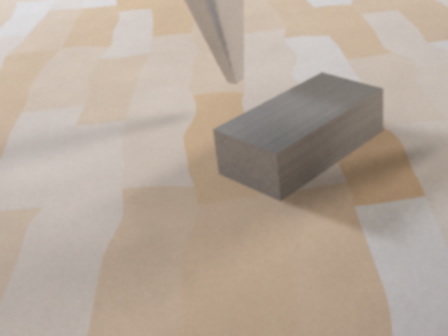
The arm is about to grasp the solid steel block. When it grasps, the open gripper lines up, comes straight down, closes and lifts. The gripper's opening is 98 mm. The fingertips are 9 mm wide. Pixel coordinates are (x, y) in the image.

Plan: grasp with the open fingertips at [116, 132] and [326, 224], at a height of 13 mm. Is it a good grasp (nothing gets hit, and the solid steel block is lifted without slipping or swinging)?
No
